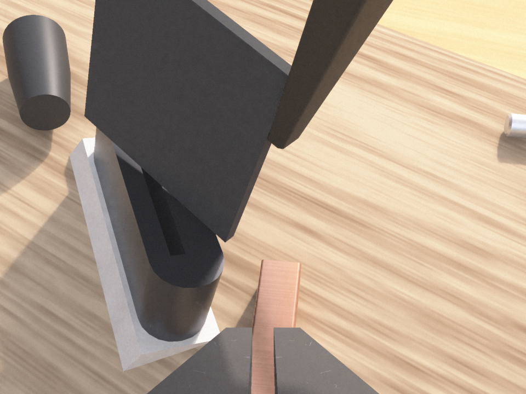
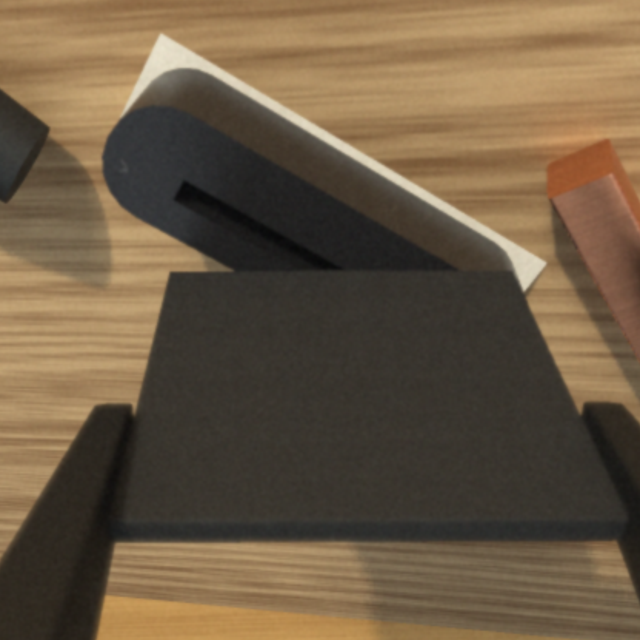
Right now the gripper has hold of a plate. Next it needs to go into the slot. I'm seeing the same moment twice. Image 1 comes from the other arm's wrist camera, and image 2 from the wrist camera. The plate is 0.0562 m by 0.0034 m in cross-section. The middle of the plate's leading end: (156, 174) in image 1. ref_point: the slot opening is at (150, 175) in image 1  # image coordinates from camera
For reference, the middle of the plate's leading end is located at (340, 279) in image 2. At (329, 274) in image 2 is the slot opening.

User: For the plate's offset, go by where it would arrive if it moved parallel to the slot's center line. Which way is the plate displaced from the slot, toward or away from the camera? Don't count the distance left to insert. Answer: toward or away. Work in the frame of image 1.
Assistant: toward

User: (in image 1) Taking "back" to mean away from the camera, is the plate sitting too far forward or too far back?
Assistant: too far forward

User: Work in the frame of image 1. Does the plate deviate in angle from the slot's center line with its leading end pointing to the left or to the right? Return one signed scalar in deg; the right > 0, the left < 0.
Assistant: -1

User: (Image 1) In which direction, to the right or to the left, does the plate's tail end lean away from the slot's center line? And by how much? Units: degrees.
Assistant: Right, 1°

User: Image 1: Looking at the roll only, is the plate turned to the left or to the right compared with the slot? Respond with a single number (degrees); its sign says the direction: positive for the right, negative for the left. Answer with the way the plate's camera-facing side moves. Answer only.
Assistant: 30

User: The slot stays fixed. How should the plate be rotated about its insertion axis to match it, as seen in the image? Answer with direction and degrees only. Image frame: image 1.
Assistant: clockwise 30 degrees

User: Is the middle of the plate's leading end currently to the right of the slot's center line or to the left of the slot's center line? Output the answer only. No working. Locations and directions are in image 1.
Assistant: Right

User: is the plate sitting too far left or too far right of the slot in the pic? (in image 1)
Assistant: too far right

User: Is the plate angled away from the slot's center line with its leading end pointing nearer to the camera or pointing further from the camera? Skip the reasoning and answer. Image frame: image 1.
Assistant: Further

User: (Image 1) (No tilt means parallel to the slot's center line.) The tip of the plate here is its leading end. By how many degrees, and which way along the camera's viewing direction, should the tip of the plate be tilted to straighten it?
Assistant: 4° toward the camera
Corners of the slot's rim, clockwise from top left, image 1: (121, 108), (134, 108), (185, 253), (170, 255)
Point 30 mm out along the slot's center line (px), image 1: (166, 92)
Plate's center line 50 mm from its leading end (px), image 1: (189, 31)
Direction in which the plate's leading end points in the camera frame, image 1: [-0.27, 0.61, 0.75]
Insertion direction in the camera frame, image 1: [-0.24, 0.67, 0.70]
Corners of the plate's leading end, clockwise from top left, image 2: (169, 270), (512, 270), (509, 288), (171, 289)
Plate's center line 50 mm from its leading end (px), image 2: (362, 477)
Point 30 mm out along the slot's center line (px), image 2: (325, 366)
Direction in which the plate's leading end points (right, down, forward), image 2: [-0.01, -0.53, 0.85]
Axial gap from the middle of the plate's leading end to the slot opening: 2 mm
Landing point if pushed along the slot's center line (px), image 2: (340, 274)
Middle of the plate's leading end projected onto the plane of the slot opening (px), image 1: (155, 179)
